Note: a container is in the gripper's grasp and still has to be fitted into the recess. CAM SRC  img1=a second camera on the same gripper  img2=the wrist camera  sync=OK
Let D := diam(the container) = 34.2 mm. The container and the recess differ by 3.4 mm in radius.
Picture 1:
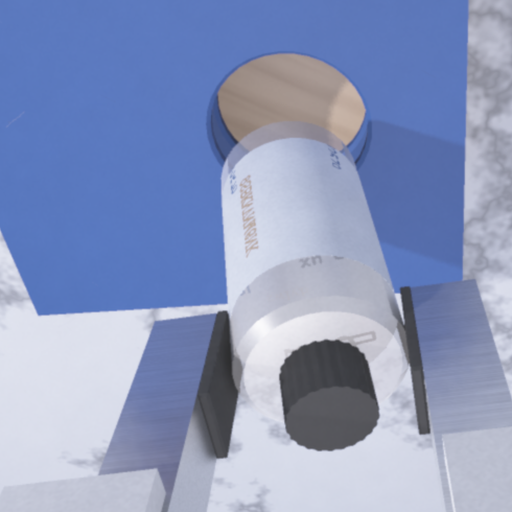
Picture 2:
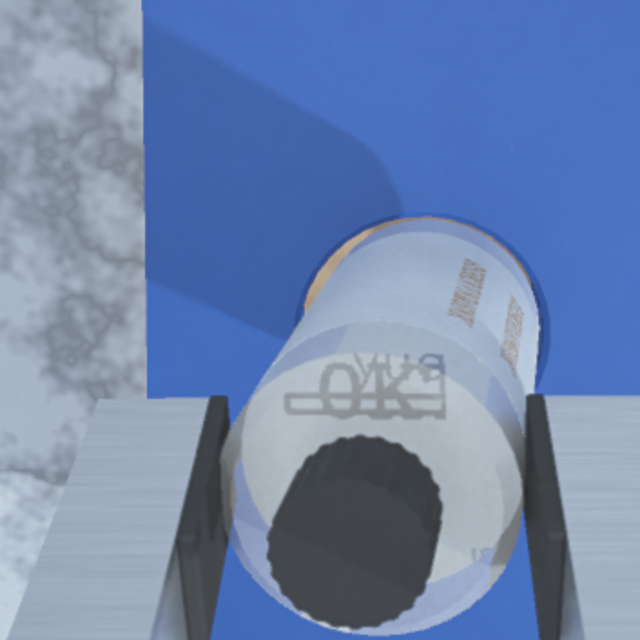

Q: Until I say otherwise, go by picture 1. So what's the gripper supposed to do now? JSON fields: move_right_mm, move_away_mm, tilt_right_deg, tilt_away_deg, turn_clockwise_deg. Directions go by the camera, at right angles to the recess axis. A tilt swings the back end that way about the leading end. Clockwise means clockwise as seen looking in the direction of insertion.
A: {"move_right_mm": -1.1, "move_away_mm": -6.5, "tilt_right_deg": -8, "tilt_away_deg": 1, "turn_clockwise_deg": 0}
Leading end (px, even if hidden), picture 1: [288, 178]
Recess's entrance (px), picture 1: [289, 131]
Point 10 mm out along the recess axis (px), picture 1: [287, 150]
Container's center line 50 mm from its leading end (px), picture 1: [311, 304]
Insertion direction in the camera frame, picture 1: [0.00, -0.66, 0.75]
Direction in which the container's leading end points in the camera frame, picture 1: [-0.15, -0.65, 0.75]
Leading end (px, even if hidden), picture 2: [430, 324]
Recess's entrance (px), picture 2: [422, 338]
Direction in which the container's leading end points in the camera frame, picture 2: [0.11, -0.35, 0.93]
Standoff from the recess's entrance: 12.6 mm
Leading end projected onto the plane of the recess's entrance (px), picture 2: [426, 301]
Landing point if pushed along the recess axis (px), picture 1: [291, 153]
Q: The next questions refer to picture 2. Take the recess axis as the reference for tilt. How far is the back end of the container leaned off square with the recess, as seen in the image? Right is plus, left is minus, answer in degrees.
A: -8°
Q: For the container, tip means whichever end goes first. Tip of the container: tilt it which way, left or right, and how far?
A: 8° to the left
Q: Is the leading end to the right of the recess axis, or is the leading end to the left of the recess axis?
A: Right
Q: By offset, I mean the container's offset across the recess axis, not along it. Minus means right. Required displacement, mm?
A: 1.5 mm
